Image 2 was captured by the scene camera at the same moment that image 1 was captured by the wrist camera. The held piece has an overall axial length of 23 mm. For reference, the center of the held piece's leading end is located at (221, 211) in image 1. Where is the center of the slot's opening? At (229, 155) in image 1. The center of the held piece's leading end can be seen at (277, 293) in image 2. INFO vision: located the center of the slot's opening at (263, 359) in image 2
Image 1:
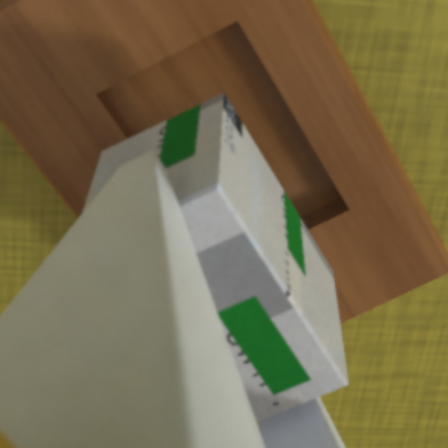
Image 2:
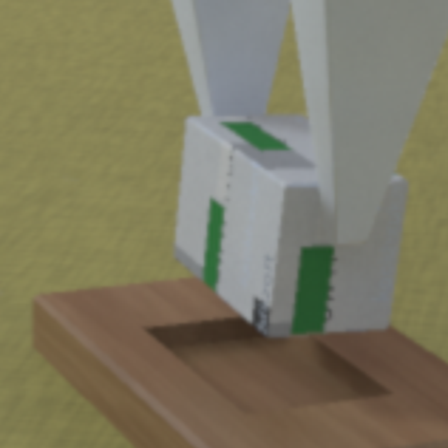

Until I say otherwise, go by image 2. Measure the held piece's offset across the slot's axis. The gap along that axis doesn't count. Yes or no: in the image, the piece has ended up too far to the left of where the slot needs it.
No

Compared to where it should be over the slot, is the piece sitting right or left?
right

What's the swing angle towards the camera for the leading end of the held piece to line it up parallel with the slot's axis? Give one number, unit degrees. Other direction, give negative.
1

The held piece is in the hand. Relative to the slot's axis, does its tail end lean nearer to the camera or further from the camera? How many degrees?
Nearer, 1°

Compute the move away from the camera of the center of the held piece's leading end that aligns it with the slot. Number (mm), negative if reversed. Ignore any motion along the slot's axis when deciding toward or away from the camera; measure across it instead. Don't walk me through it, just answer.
-3.7

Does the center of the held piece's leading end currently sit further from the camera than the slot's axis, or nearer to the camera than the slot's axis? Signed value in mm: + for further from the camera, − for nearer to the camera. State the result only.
3.7

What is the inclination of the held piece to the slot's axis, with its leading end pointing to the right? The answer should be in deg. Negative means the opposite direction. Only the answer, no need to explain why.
-4

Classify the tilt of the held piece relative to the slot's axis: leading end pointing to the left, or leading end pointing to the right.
Left

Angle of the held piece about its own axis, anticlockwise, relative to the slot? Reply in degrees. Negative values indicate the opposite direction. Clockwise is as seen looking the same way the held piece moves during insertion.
0

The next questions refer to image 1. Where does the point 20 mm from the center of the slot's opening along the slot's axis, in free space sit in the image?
(235, 235)

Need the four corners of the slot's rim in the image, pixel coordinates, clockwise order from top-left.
(95, 94), (237, 20), (349, 209), (222, 271)

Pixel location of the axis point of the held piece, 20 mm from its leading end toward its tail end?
(217, 306)

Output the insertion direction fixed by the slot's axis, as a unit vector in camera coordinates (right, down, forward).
[-0.10, -0.40, 0.91]

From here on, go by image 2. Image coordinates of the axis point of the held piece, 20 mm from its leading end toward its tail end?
(291, 166)

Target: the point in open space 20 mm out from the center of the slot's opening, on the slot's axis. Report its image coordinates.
(268, 233)

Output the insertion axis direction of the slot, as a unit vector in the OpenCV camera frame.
[-0.02, 0.92, 0.39]

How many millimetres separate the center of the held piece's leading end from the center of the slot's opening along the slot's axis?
9.5 mm

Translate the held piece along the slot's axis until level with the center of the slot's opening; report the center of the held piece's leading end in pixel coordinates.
(274, 352)

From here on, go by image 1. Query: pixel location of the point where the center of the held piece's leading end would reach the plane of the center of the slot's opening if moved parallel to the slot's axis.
(219, 175)
